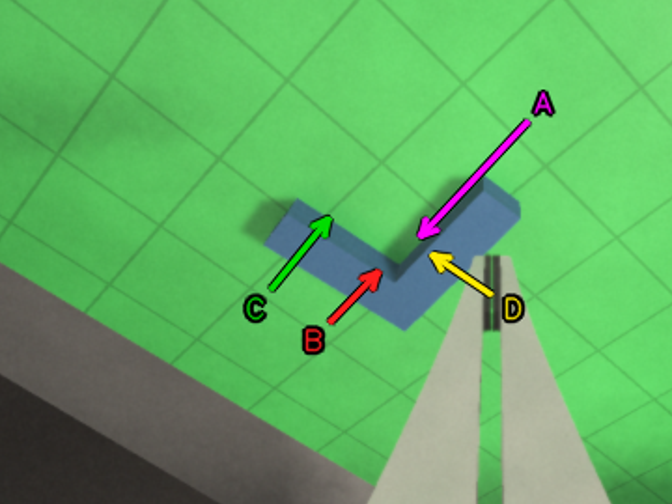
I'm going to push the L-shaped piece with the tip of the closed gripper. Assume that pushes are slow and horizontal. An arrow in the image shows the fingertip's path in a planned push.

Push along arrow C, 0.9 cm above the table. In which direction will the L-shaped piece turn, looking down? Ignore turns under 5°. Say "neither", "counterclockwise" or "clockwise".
clockwise

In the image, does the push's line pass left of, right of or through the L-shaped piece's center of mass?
Left of it

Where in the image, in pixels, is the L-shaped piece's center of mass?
[398, 256]

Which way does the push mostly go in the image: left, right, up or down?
up

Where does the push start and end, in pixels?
From [272, 288] to [328, 219]
